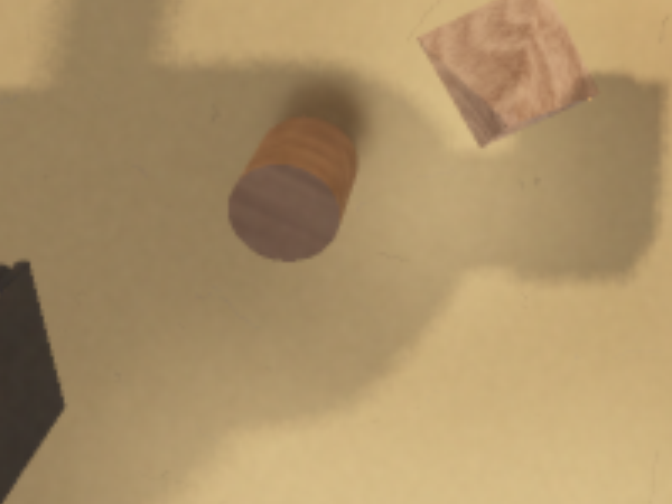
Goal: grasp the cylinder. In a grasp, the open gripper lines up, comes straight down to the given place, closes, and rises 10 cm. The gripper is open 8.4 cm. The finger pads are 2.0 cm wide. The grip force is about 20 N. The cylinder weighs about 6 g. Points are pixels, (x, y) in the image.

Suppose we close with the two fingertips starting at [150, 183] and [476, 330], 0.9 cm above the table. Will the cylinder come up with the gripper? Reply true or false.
false
